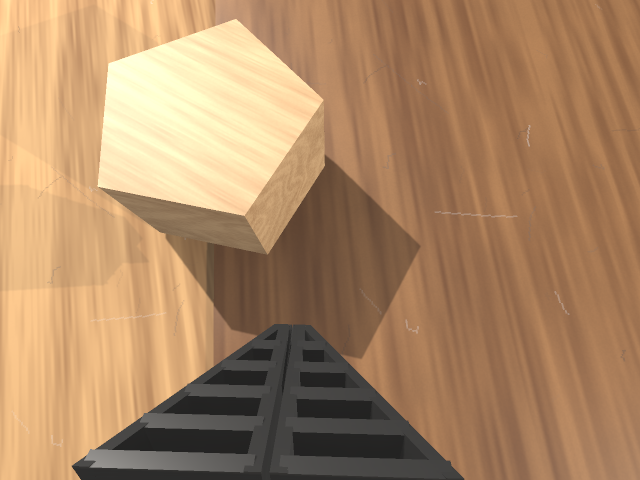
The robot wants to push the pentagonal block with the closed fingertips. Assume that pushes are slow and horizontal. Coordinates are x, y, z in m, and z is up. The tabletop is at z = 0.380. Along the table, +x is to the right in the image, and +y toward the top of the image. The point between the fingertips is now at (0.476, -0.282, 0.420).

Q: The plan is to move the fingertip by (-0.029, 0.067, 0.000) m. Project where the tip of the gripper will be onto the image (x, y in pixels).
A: (211, 129)

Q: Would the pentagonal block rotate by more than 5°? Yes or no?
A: No

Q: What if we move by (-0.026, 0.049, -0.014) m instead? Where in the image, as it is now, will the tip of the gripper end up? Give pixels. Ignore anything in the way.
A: (228, 196)

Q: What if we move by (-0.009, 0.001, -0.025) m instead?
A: (272, 333)

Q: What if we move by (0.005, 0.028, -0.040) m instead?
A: (315, 267)

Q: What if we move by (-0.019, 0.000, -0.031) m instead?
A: (247, 337)

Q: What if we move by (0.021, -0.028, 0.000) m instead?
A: (371, 440)
